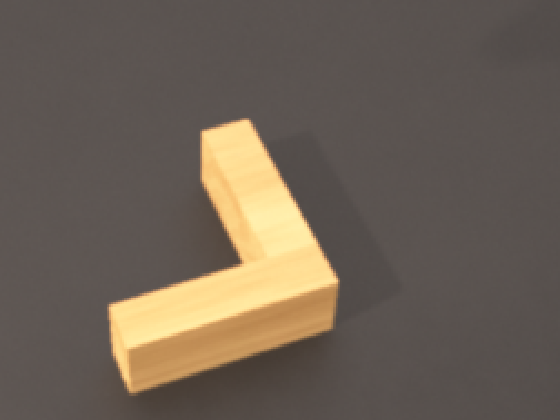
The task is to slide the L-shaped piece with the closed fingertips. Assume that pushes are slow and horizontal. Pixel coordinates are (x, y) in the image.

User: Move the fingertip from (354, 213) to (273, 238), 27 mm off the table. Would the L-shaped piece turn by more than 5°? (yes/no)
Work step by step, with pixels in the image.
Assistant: In the image, it goes mostly left.
The center of mass is at (239, 267). Projected to the push's height, it's at (239, 249).
The push's line passes through the center of mass.
Pushing left, through the center of mass, slides it with almost no turn.
Answer: no
